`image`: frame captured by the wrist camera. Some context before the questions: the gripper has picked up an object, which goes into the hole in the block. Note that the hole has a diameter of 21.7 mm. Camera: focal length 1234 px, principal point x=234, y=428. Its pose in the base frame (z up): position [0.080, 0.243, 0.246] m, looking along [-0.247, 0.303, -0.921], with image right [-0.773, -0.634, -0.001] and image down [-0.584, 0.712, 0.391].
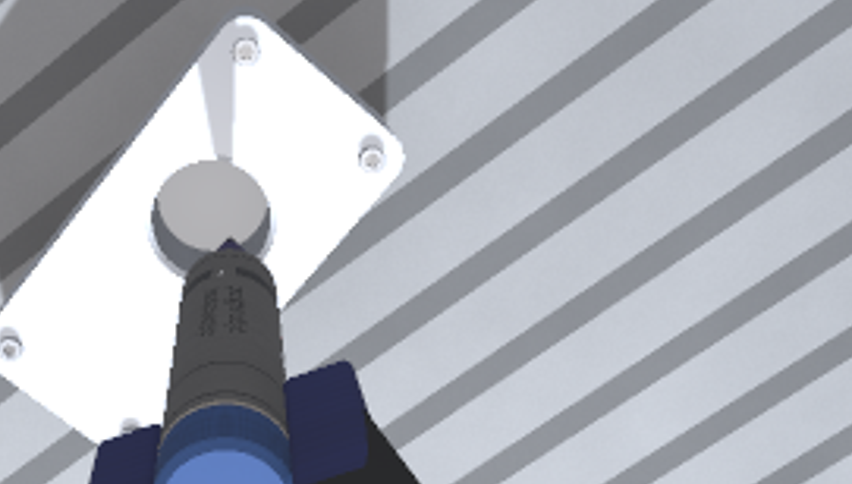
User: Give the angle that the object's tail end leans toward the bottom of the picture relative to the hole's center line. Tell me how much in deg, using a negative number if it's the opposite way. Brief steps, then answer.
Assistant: Leading end at x=230, y=241
50 mm back along its center line: x=228, y=328
If it were straight, that would be at x=229, y=329
The difference has a component of 0.9 px toward the top of the picture
At about 6.68 px/mm, that's 0.9 / 6.68 = 0.1 mm
Its tail end leans asin(0.1 / 50) = 0° that way
Answer: 0

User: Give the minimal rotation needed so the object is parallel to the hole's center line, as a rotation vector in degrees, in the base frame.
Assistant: [0, 0, 0]

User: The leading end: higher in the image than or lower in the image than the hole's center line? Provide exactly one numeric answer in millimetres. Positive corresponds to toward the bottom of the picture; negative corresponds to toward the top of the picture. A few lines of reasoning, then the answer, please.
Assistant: Leading end at x=230, y=241, hole at x=210, y=221
Gap along the axis ≈ 2.6 mm
Pushed straight in, it lands at x=230, y=237
Its miss has a component of 16.7 px toward the bottom of the picture
Scale that way ≈ 5.43 px/mm
Offset = 16.7 / 5.43 = 3.1 mm
Answer: 3.1

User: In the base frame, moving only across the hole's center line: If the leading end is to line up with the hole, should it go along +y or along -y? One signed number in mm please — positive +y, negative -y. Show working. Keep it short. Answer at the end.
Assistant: Move right ≈ -3.6 mm, along [-0.77, -0.63, 0.00]
Move toward the bottom of the picture ≈ -3.1 mm, along [-0.63, 0.77, 0.00]
y: -3.6 × -0.63 + -3.1 × 0.77 = -0.1 mm
Answer: -0.1

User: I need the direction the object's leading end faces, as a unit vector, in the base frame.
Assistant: [0.00, 0.00, -1.00]

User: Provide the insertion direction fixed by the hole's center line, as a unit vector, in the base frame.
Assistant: [0.00, 0.00, -1.00]

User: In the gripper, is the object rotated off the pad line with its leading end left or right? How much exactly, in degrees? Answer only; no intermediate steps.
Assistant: 0 degrees

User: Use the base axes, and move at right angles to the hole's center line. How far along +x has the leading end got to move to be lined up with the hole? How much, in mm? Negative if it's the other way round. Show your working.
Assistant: Move right ≈ -3.6 mm, along [-0.77, -0.63, 0.00]
Move toward the bottom of the picture ≈ -3.1 mm, along [-0.63, 0.77, 0.00]
x: -3.6 × -0.77 + -3.1 × -0.63 = 4.7 mm
Answer: 4.7
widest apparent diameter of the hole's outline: 120 px
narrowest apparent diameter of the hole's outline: 117 px
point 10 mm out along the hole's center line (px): x=209, y=234
